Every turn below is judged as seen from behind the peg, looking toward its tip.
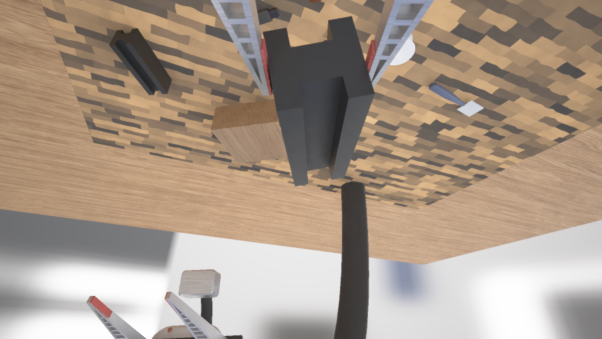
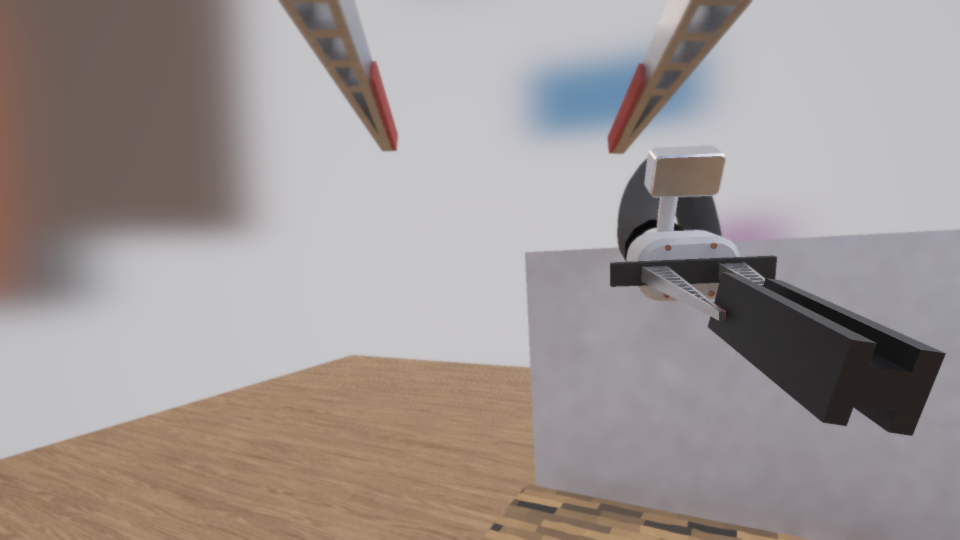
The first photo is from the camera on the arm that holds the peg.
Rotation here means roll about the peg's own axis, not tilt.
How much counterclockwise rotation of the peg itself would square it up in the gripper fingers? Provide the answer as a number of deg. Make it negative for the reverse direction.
-11.3

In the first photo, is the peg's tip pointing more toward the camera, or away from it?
Away

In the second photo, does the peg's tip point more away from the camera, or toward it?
Toward
